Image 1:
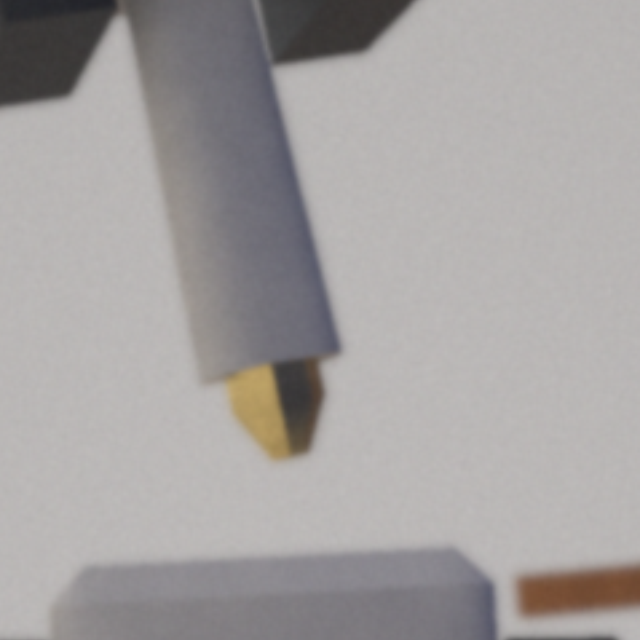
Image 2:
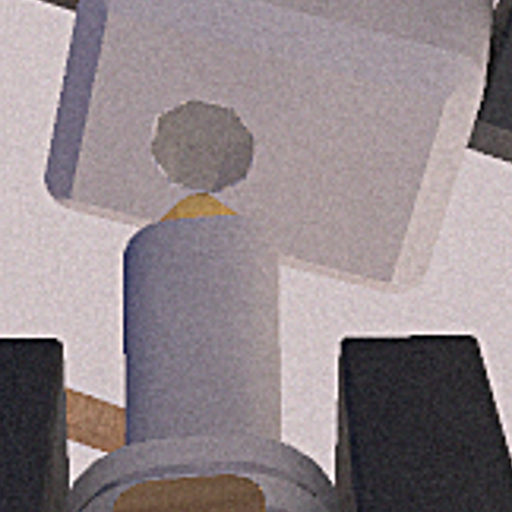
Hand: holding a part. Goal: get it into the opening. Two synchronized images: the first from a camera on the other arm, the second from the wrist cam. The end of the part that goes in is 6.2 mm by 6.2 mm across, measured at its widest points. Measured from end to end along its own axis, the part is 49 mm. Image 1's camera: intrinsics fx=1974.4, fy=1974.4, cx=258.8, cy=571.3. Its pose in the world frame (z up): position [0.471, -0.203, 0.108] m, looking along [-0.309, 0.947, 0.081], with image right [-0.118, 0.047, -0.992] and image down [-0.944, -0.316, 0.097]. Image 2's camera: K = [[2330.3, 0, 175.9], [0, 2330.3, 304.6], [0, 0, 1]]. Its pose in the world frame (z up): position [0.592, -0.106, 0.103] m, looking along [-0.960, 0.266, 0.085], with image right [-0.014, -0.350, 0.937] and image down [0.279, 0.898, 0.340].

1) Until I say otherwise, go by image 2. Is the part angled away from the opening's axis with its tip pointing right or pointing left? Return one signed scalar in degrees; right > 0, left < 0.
-10
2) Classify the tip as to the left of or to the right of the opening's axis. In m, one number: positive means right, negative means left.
+0.001
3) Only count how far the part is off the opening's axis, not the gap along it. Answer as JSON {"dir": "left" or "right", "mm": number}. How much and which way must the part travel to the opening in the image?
{"dir": "left", "mm": 1}
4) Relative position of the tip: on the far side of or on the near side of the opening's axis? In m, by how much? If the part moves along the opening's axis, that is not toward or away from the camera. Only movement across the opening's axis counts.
0.001 m to the far side
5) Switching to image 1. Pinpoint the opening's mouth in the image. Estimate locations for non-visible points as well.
(314, 556)
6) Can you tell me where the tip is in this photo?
(291, 457)
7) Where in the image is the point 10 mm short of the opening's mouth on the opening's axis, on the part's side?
(307, 412)
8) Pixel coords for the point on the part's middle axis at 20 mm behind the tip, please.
(228, 178)
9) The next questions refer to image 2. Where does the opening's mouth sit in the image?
(201, 147)
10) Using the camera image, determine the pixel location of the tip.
(201, 208)
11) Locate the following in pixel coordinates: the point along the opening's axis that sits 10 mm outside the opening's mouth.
(178, 218)
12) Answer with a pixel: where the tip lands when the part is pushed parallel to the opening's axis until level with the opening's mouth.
(216, 159)
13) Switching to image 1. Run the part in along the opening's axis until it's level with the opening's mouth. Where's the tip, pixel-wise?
(296, 557)
